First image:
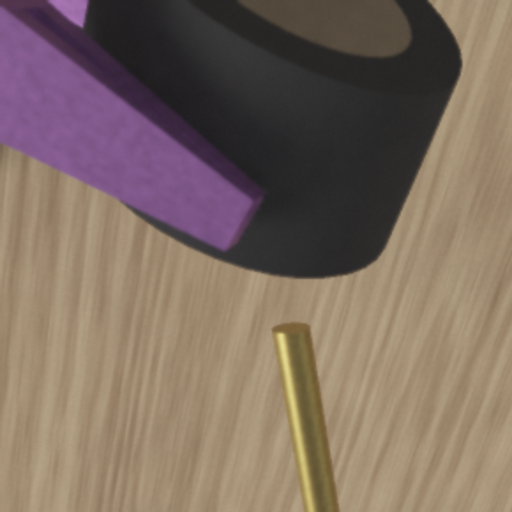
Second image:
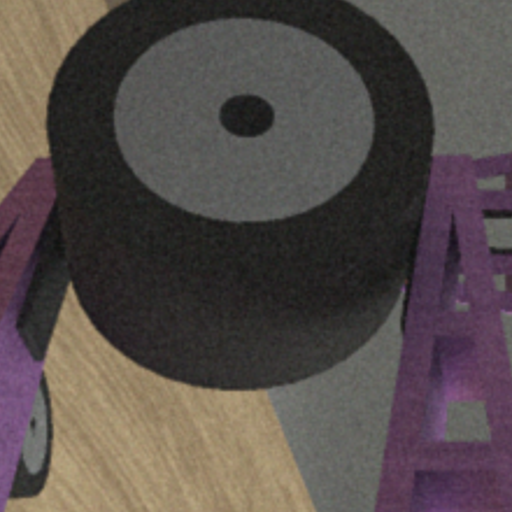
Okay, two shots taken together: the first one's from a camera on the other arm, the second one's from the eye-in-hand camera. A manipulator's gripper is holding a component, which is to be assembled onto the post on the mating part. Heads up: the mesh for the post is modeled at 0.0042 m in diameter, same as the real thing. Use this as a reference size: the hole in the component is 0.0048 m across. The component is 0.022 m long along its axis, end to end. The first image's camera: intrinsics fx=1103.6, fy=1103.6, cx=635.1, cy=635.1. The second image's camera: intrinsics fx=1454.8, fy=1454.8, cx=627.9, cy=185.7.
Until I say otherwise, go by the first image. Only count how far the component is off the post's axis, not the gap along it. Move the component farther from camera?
No
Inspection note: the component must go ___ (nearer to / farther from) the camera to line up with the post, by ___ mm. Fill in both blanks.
Nearer to, 2 mm
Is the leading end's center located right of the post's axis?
no
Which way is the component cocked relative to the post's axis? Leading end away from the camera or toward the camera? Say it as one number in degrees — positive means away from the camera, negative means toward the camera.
24
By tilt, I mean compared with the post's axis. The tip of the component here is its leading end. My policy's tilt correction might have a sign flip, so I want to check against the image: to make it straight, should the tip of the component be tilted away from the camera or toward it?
The tip should be tilted toward the camera.
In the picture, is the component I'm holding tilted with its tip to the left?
Yes
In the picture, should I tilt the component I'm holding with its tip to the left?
No
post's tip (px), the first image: [290, 328]
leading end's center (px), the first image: [237, 177]
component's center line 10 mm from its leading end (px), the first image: [264, 92]
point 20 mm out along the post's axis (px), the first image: [258, 135]
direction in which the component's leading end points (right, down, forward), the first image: [-0.50, 0.58, 0.64]
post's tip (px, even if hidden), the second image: [288, 219]
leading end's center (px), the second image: [243, 244]
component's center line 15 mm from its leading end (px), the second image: [245, 158]
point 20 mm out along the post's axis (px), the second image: [240, 210]
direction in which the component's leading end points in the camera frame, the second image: [-0.23, 0.55, 0.80]
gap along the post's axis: 16 mm
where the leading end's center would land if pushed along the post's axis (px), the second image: [280, 248]
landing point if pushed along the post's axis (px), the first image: [264, 325]
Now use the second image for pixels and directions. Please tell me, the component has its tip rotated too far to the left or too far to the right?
Too far to the left.
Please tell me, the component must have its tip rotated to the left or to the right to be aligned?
To the right.
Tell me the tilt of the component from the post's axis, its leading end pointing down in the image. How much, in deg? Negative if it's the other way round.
30
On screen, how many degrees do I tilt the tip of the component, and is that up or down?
30°, up
